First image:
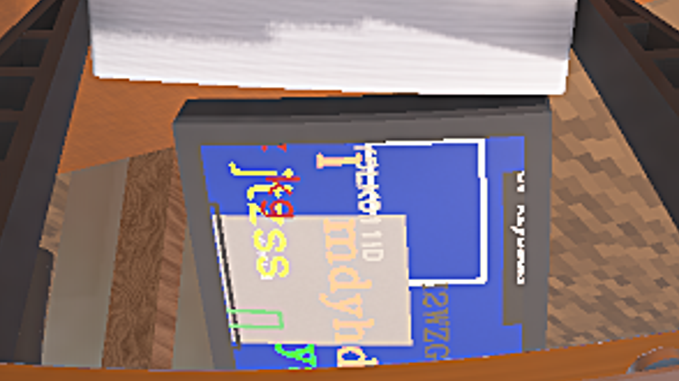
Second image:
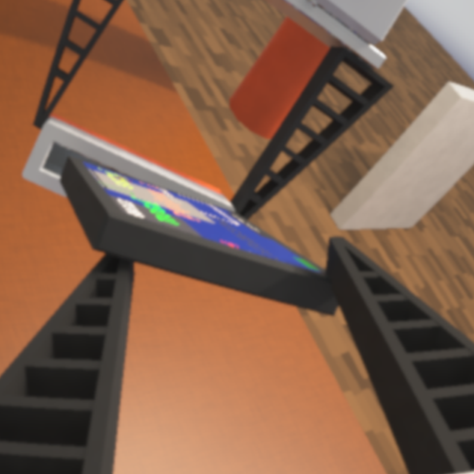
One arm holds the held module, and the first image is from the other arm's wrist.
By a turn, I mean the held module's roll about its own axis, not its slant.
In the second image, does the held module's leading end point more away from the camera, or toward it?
Away

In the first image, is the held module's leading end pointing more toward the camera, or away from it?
Toward

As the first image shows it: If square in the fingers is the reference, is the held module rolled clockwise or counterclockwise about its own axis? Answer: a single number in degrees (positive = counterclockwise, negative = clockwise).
21
